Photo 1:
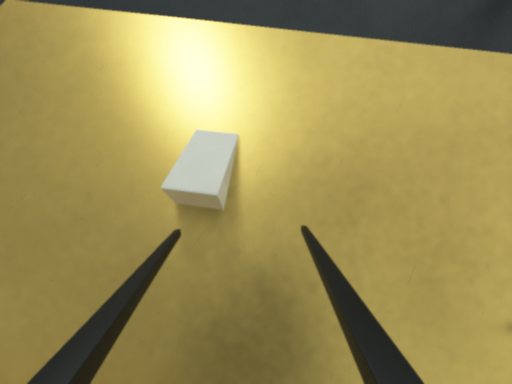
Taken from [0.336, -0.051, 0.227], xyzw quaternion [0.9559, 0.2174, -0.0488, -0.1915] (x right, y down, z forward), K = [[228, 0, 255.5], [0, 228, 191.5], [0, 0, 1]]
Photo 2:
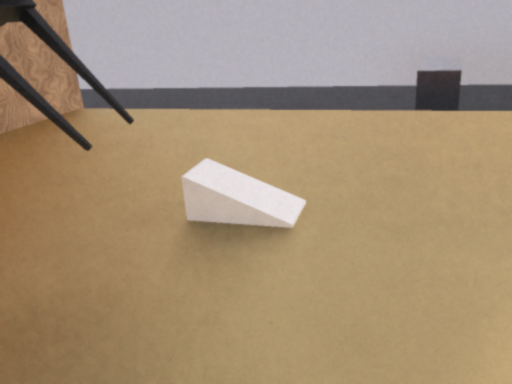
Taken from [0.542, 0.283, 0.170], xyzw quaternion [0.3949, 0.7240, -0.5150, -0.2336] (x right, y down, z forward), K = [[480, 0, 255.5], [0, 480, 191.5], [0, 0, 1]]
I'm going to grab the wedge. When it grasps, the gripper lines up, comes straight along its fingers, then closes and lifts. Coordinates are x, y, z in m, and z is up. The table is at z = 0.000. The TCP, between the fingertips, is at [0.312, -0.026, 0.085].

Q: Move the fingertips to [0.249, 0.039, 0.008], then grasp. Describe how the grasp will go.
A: A finger hits the wedge on the way in.

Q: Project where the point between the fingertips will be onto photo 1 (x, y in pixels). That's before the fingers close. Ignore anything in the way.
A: [221, 168]

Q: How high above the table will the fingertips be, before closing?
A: 0.008 m
